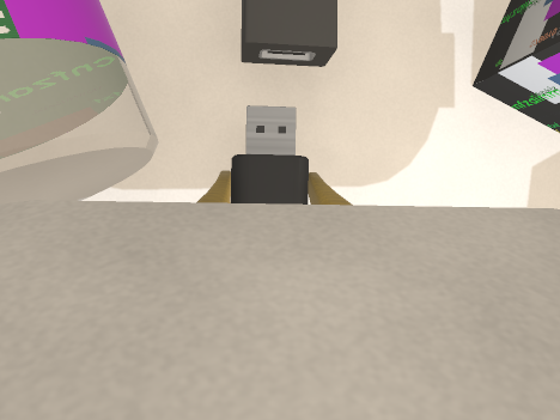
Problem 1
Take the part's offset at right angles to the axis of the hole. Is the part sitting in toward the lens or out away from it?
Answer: in

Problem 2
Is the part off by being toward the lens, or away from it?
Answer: Toward the lens, 2.6 mm.

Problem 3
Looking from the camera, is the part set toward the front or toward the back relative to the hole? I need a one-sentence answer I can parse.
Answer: It is set toward the front.

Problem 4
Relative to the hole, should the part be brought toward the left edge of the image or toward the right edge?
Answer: It should be brought toward the right edge.

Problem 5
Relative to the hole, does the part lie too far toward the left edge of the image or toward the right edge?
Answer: It lies too far toward the left edge.

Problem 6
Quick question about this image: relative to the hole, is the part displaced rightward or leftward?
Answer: It's displaced leftward.
